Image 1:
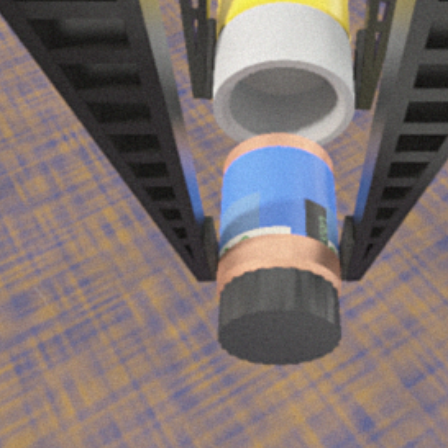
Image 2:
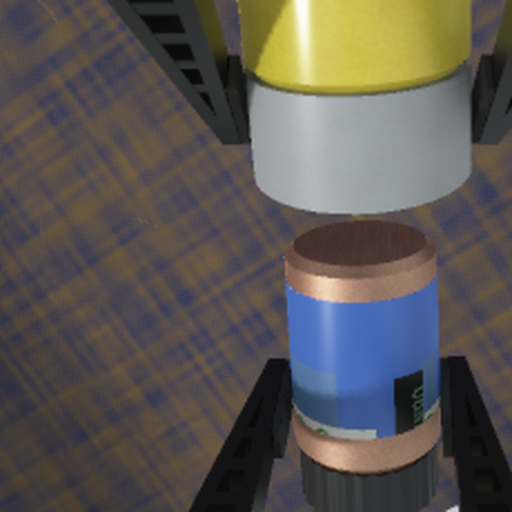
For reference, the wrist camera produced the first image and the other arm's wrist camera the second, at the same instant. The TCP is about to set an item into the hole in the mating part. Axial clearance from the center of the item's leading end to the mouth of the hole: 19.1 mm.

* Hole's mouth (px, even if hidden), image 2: (362, 166)
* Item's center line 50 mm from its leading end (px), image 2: (368, 448)
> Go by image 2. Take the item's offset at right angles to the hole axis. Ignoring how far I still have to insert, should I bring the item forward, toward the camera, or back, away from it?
I should bring it forward.
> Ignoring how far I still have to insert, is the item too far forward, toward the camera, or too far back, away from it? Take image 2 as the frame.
It's too far back.
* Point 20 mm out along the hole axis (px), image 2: (367, 252)
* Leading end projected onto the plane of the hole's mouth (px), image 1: (278, 118)
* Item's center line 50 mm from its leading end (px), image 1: (279, 310)
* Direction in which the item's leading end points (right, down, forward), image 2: [-0.04, -0.98, -0.20]
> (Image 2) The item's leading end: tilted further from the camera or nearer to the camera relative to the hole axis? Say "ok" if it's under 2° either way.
Further
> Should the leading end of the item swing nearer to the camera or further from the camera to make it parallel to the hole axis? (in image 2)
Nearer
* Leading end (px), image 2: (359, 241)
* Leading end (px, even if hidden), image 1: (278, 168)
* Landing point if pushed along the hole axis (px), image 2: (355, 160)
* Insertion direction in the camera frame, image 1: [-0.01, -0.90, 0.43]
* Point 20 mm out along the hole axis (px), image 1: (284, 164)
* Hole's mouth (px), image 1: (283, 111)
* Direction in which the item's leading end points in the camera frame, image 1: [-0.01, -0.83, 0.55]
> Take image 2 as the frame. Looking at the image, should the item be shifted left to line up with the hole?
No
